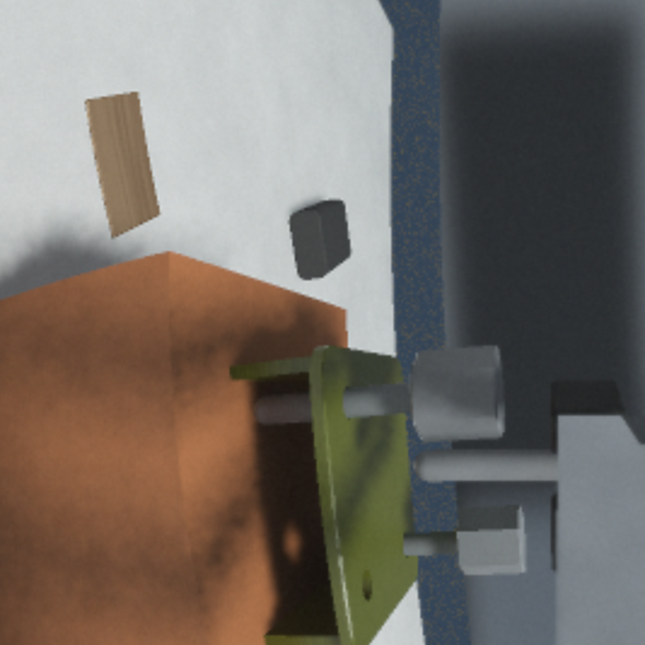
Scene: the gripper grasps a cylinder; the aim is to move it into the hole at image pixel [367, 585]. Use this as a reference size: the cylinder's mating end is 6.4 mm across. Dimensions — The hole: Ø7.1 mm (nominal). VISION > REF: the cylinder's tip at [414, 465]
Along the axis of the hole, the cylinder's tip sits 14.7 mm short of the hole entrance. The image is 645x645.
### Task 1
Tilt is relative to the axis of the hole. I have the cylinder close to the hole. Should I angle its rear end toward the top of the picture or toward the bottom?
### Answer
Top
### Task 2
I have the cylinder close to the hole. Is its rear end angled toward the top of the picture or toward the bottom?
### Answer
Bottom
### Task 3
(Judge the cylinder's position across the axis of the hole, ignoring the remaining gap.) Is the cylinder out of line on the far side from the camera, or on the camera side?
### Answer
On the camera side, 9.9 mm.
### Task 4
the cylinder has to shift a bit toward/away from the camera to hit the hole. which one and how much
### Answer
away, 9.9 mm
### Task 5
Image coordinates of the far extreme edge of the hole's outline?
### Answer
[371, 583]
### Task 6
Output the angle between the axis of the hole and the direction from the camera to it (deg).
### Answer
72 degrees
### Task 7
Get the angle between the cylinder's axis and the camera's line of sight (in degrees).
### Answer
78 degrees
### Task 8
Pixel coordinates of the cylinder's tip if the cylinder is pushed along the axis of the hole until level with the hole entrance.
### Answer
[346, 470]
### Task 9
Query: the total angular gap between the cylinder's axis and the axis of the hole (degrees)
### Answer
3 degrees
